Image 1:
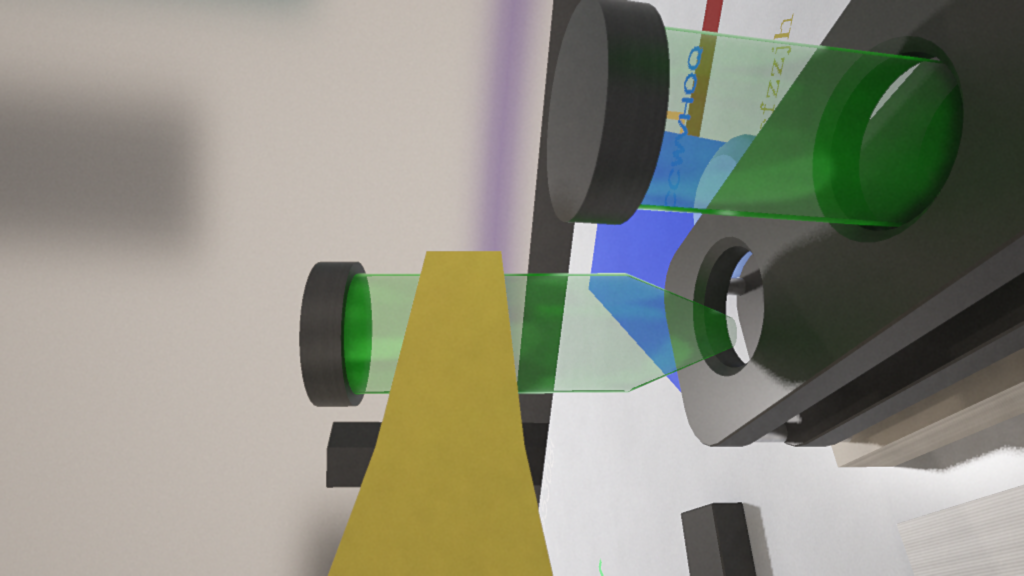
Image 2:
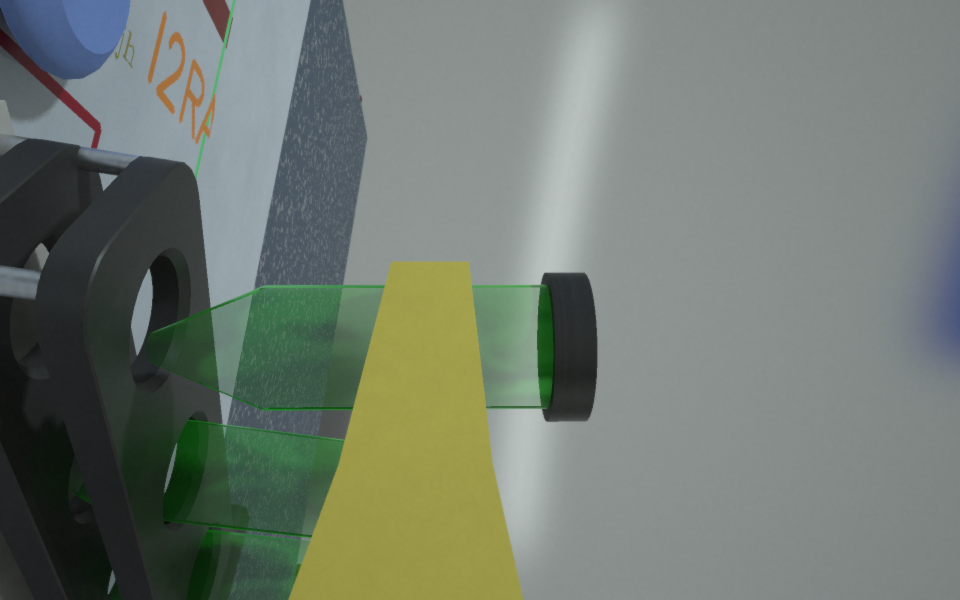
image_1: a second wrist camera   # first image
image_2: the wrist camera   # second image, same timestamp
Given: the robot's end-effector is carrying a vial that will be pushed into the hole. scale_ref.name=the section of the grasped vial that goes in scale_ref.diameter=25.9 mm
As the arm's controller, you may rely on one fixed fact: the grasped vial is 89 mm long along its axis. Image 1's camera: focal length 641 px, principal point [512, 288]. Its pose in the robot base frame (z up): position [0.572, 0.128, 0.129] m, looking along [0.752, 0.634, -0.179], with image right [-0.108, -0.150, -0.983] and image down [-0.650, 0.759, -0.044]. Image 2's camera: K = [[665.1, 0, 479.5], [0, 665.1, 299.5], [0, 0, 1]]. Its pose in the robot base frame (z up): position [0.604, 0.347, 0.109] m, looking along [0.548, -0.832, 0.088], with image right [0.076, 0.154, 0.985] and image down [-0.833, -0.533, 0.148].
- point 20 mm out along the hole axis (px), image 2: [257, 333]
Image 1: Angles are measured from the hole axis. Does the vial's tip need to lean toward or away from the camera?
It needs to lean away from the camera.
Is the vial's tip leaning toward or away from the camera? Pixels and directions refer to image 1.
It's leaning toward the camera.
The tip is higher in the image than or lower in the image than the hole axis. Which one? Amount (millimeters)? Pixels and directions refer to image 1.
lower, 6 mm
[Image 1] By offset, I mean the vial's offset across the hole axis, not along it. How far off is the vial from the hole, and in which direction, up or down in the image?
6 mm down
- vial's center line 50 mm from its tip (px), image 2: [395, 346]
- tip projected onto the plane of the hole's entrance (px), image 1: [734, 332]
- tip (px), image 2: [153, 347]
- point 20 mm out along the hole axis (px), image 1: [640, 302]
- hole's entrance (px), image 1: [724, 306]
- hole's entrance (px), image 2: [163, 320]
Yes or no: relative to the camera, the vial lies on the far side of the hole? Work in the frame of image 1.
No
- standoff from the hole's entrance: 1 mm
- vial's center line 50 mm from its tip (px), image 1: [503, 333]
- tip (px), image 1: [731, 332]
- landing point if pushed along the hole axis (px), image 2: [150, 347]
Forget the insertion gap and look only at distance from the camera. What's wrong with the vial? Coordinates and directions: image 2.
Too close to the camera.
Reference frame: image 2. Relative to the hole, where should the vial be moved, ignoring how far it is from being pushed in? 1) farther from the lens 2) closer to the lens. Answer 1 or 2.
1
